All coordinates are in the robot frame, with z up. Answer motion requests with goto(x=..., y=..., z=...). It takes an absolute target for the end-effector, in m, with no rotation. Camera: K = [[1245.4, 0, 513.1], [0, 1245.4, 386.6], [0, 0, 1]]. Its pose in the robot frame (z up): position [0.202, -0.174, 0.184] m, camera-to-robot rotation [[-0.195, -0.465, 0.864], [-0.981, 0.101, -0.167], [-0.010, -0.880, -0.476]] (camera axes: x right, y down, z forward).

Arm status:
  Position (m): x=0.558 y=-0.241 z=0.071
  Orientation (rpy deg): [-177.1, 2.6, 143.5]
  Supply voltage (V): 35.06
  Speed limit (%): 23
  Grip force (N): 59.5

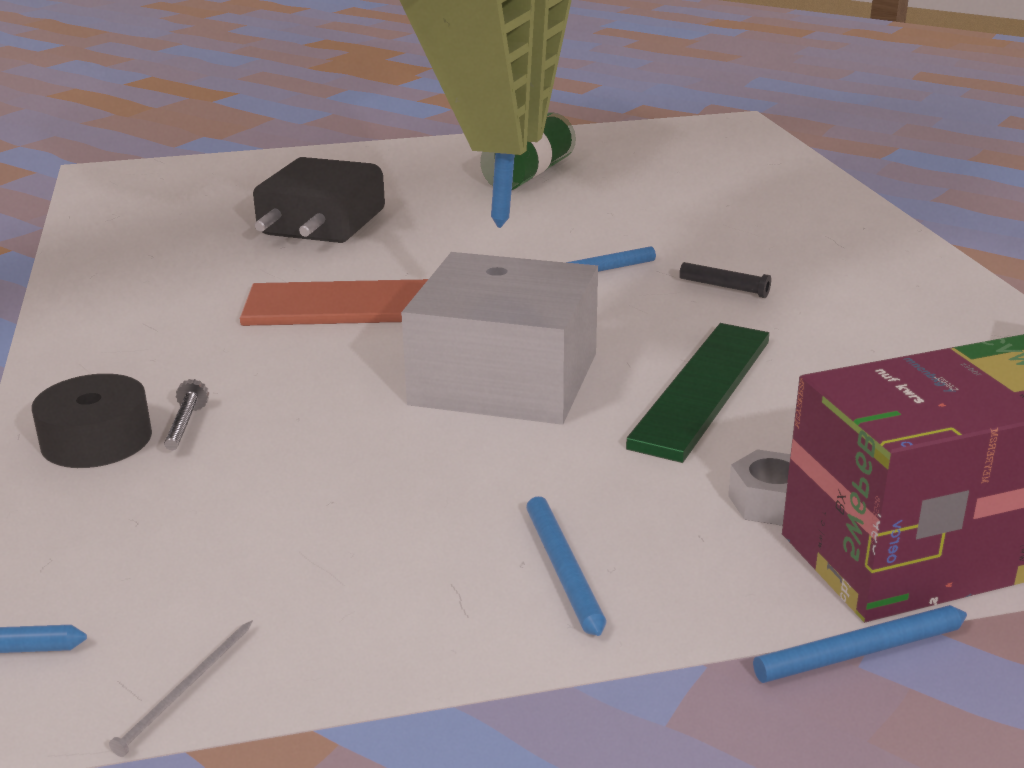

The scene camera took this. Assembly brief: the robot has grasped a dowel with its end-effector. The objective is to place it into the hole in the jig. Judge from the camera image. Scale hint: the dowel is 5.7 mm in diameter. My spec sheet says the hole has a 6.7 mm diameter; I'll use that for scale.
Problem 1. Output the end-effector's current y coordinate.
-0.241
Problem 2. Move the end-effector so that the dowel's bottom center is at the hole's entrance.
goto(x=0.557, y=-0.240, z=0.057)
